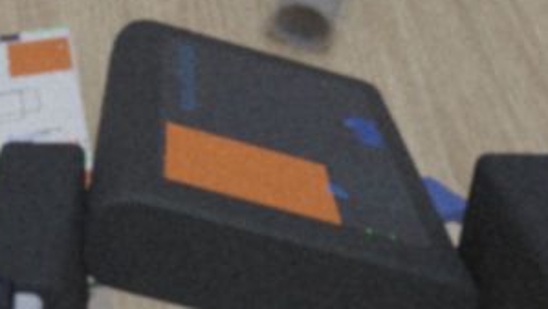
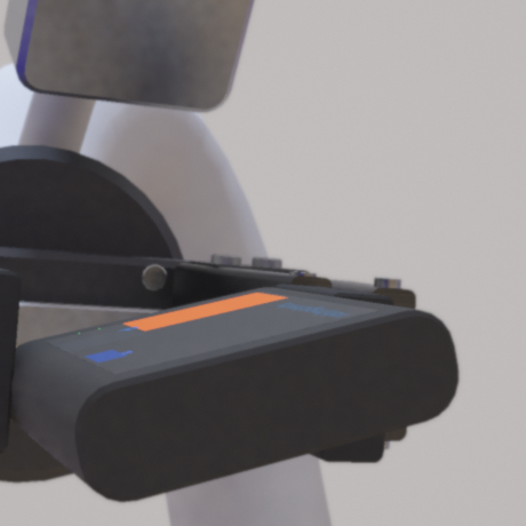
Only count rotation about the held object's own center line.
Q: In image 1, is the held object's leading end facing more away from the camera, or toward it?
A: Away
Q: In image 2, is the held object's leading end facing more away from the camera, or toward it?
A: Toward
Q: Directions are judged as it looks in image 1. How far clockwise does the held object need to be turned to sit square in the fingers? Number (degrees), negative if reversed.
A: -16
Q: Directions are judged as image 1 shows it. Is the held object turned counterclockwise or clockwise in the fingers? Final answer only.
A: Clockwise
